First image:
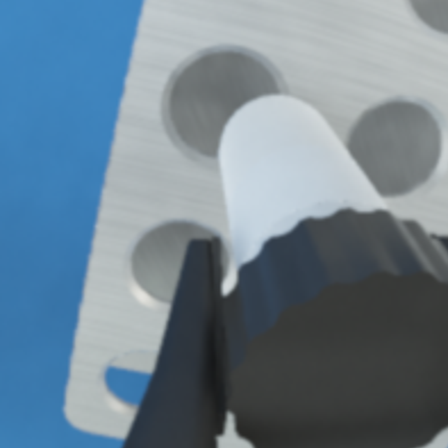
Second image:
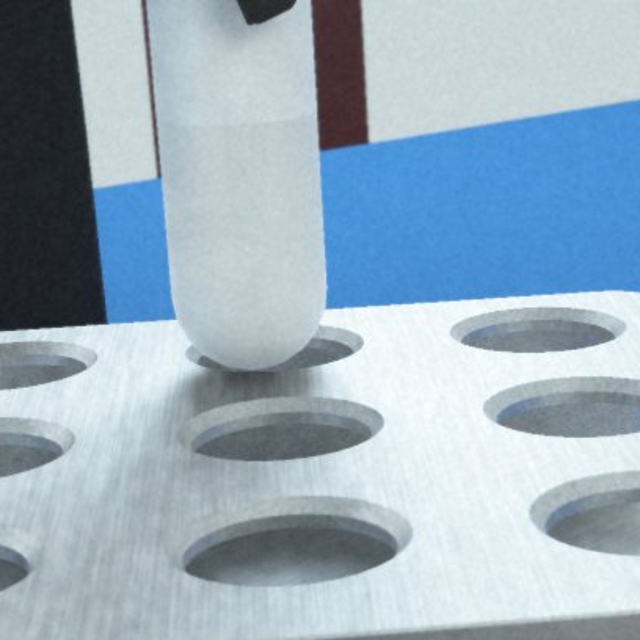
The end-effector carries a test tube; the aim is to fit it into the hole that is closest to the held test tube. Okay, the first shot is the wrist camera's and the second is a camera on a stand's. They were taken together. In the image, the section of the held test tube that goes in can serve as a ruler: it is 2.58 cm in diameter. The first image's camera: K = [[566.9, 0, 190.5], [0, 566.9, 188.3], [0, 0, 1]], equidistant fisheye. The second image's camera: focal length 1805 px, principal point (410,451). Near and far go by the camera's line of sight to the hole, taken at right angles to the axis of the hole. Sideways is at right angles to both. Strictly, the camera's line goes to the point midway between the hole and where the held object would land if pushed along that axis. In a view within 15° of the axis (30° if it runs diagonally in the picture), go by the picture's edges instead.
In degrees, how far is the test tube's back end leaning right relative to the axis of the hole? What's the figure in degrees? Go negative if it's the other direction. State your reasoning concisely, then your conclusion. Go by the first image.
Tip at (269,134)
50 mm back along its center line: (310,235)
If it were straight, that would be at (312,237)
The difference has a component of 1.1 px left
At about 6.06 px/mm, that's 1.1 / 6.06 = 0.2 mm
Its back end leans asin(0.2 / 50) = 0° that way
Answer: 0

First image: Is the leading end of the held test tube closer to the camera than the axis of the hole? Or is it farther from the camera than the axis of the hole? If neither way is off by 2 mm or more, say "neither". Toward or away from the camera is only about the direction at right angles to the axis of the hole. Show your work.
The first image: tip at (269,134), hole at (226,108)
The second image: tip at (254,365), hole at (275,346)
Let g be the gap along the axis, d the offset away from the first image's camera, and s the offset to the right in the first image
s ≈ 7.8 mm
In the first image it looks 8.6 mm out along the axis: 0.3 g + 0.95 d - 0.09 s = 8.6
In the second image it looks -2.9 mm out along the axis: 0.97 g - 0.15 d - 0.21 s = -2.9
Solving: g = 0.2 mm, d = 9.7 mm
Answer: farther

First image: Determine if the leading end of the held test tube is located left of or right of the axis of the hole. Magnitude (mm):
right, 7.8 mm

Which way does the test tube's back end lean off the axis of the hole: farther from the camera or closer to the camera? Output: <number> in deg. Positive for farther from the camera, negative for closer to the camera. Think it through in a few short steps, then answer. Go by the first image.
If it were straight, the test tube would be seen about 22° from end-on
It's seen about 21° from end-on
Its back end leans 22 - 21 = 1° closer to the camera, so its tip points farther from the camera
Answer: -1
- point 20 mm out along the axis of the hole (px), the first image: (233,137)
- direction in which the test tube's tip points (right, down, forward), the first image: [-0.01, -0.42, 0.91]
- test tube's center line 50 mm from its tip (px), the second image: (233,64)
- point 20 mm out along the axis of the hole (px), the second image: (266,234)
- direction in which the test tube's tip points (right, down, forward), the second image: [0.04, 0.95, 0.31]
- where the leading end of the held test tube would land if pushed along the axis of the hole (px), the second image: (254,366)
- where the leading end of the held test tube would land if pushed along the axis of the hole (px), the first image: (269,134)

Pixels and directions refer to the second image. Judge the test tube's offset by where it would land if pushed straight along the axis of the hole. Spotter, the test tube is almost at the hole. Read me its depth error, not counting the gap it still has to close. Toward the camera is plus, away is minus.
+11.9 mm
